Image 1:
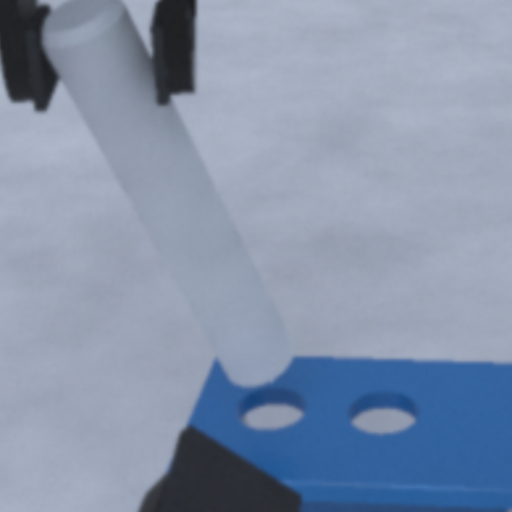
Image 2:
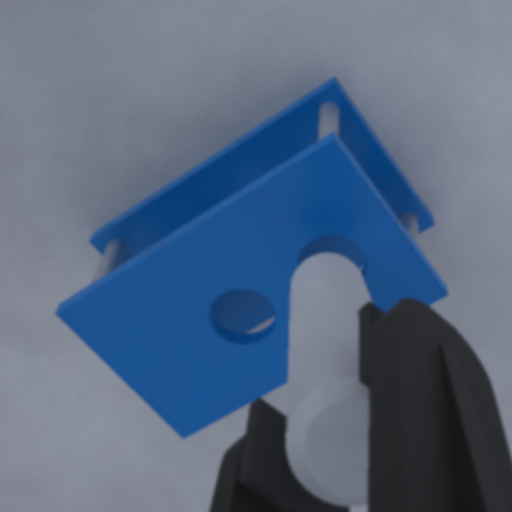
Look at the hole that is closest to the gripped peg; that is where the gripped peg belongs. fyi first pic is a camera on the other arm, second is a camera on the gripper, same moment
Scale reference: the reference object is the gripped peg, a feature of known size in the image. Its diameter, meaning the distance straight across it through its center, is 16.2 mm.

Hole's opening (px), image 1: (271, 408)
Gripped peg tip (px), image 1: (263, 363)
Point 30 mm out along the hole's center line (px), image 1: (264, 295)
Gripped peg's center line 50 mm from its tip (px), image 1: (177, 202)
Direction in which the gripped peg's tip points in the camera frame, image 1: [0.25, 0.77, 0.59]
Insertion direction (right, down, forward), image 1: [-0.01, 0.93, 0.37]
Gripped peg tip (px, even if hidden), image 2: (327, 287)
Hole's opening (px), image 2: (332, 265)
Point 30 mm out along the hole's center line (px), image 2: (331, 340)
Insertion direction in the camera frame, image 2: [-0.01, -0.52, 0.85]
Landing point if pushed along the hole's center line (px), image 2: (327, 255)
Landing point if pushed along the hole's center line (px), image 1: (266, 415)
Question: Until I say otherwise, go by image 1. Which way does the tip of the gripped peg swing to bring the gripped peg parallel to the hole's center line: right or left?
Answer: Left
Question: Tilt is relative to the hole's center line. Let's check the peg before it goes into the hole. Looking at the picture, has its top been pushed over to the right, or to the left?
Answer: Left
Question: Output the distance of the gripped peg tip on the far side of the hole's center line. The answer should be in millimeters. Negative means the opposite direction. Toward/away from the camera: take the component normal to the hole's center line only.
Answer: -2.6
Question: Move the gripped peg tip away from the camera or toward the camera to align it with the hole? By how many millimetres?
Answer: Away, 2.6 mm
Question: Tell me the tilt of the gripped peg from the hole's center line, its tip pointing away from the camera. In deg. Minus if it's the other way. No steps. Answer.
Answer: 13
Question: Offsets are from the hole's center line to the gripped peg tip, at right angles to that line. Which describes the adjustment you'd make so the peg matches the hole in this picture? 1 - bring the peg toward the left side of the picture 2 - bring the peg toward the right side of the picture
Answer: 2
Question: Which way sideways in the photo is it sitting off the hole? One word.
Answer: left
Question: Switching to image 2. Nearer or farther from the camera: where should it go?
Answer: farther
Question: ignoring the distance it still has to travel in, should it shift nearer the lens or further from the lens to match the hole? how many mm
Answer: further from the lens, 2.6 mm
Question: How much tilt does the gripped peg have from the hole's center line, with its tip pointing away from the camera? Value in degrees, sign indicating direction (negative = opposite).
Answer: 22
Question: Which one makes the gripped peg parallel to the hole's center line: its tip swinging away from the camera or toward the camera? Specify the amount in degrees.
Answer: Toward, 22°
